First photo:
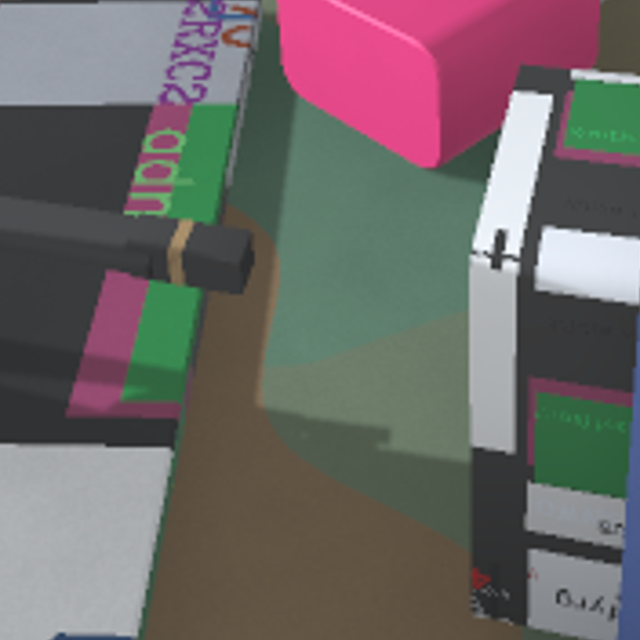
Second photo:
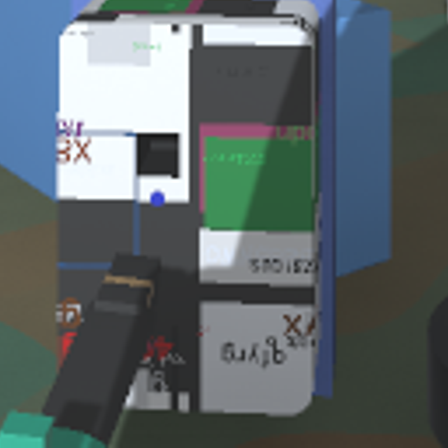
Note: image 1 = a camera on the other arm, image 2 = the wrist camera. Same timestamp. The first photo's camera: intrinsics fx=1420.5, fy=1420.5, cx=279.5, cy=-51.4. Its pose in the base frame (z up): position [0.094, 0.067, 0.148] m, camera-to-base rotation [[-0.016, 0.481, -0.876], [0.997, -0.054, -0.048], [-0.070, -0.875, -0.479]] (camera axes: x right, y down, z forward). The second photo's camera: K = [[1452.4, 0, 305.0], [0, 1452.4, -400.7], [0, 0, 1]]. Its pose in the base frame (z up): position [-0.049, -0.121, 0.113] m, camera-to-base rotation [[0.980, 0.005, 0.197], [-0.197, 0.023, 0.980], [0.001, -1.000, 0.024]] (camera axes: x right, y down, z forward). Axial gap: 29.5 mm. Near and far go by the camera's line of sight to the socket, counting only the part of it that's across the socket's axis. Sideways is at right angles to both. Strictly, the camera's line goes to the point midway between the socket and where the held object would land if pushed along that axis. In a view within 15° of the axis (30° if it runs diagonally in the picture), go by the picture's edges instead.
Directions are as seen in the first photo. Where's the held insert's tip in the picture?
(247, 263)

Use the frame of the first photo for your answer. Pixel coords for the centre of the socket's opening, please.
(503, 257)

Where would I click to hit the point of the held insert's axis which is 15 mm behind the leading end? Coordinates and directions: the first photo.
(127, 243)

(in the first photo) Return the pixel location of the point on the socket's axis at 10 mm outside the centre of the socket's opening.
(415, 245)

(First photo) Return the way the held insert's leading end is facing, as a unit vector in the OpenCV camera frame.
[0.97, 0.11, -0.24]

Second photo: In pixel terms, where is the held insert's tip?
(137, 277)

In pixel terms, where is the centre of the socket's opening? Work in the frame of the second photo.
(158, 155)

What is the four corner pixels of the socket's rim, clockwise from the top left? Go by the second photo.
(136, 132), (179, 133), (179, 177), (136, 176)

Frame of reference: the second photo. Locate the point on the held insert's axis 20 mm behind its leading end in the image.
(106, 352)

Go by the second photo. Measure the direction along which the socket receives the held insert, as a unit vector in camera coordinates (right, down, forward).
[0.07, 0.02, 1.00]

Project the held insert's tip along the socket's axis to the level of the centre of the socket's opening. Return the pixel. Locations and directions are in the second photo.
(177, 183)

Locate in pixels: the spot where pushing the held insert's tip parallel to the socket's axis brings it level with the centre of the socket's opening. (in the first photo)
(499, 300)

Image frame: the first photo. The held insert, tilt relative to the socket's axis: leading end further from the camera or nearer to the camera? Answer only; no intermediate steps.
Further

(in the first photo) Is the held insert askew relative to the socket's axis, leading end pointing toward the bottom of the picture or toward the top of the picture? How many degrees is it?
1° down

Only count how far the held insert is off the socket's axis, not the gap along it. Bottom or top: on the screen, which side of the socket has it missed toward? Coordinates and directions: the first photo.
bottom

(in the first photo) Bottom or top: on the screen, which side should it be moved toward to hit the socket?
top

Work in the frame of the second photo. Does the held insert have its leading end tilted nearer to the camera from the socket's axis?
No

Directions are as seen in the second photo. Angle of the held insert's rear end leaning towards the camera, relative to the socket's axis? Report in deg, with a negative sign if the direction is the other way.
3
